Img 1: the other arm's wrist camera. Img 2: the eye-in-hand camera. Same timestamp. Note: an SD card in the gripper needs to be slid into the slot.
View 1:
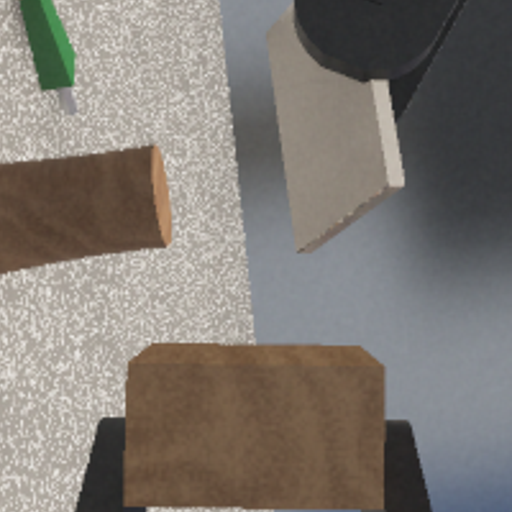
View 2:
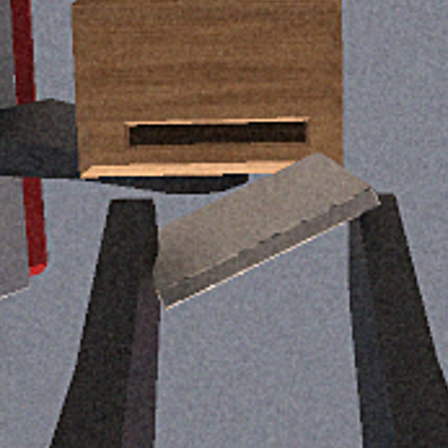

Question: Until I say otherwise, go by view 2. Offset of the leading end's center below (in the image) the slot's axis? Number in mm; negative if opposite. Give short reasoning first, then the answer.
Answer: Leading end at (236, 199), slot at (217, 134)
Gap along the axis ≈ 16.8 mm
Pushed straight in, it lands at (237, 165)
Its miss has a component of 30.9 px down in the image
Scale that way ≈ 6.91 px/mm
Offset = 30.9 / 6.91 = 4.5 mm
So: 4.5
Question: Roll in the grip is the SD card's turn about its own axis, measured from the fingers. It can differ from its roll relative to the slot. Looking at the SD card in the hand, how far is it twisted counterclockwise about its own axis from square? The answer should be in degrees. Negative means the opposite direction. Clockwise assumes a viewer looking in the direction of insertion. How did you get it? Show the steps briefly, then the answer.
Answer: Across its leading end, its midline runs from (151, 240) to (321, 158)
Square in the fingers, that would run from (142, 203) to (330, 195)
So it's rolled about 24° counterclockwise
So: 24
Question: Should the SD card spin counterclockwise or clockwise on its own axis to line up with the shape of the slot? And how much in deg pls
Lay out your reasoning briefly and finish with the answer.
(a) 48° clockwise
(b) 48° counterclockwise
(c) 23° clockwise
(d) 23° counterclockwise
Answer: Across its leading end, its midline runs from (151, 240) to (321, 158)
Matched to the slot, that would run from (142, 203) to (330, 195)
So it's rolled about 23° counterclockwise
So: c
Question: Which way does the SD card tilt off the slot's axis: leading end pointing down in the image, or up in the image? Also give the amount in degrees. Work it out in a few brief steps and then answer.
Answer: Leading end at (236, 199)
30 mm back along its center line: (266, 245)
If it were straight, that would be at (235, 284)
The difference has a component of 37.8 px up in the image
At about 9.26 px/mm, that's 37.8 / 9.26 = 4.1 mm
Its tail end leans asin(4.1 / 30) = 8° that way, so its leading end points down in the image
So: Down, 8°
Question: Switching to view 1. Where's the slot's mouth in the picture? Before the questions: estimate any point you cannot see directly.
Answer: (308, 361)
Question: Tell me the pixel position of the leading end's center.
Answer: (347, 222)
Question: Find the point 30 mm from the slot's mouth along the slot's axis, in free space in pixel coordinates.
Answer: (310, 108)
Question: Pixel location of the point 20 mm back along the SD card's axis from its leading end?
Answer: (323, 71)
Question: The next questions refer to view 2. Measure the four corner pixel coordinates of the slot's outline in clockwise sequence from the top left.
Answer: (128, 126), (306, 121), (306, 142), (129, 146)
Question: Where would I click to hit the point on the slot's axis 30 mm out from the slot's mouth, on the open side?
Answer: (211, 195)
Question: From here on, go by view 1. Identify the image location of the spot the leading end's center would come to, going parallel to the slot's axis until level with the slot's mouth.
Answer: (346, 364)
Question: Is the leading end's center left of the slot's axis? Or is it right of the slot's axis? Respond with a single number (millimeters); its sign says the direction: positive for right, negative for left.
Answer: 4.3
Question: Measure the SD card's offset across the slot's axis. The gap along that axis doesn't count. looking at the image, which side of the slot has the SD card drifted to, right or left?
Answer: right
